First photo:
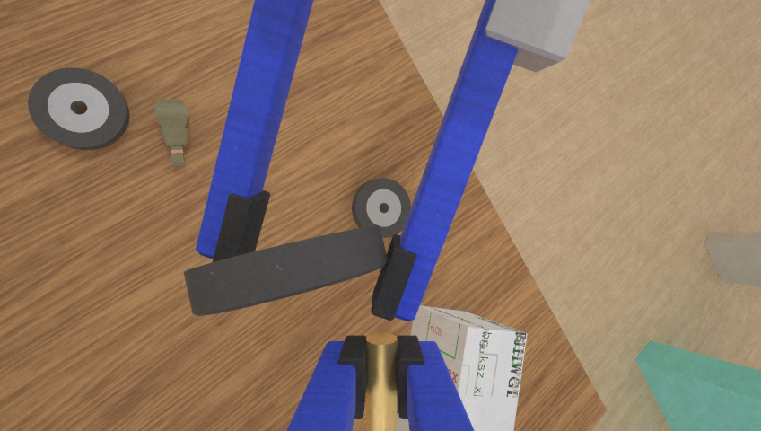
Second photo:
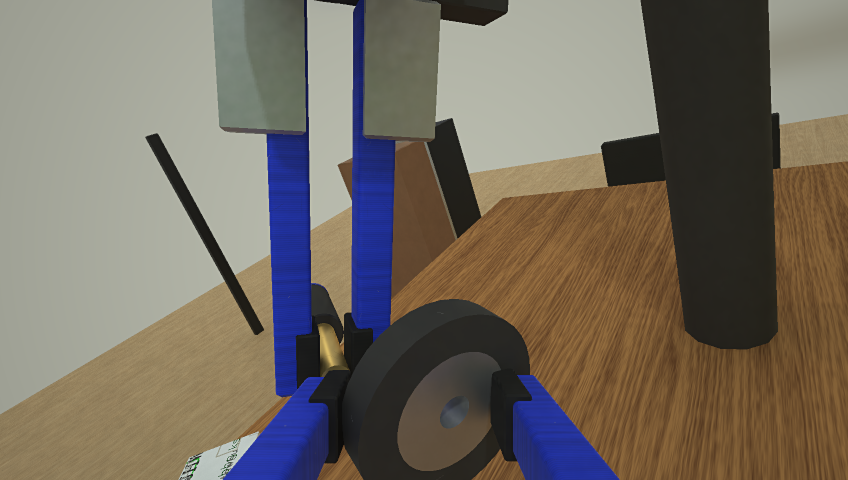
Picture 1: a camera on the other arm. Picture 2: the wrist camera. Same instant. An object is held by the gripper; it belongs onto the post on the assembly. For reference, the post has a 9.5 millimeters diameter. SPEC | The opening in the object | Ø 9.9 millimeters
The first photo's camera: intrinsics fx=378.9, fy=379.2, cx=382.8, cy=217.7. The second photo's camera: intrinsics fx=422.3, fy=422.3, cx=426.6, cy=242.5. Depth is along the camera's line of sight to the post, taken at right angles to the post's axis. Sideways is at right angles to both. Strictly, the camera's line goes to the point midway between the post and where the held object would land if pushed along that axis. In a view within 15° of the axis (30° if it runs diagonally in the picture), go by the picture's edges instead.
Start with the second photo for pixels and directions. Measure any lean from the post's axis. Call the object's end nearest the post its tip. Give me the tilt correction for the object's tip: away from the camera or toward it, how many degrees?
Away from the camera, 13.3°

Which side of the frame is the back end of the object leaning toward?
Right

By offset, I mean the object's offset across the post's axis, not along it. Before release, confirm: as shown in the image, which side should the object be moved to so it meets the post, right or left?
Left

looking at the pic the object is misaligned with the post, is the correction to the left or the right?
to the left

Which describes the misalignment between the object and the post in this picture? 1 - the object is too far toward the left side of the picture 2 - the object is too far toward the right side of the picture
2
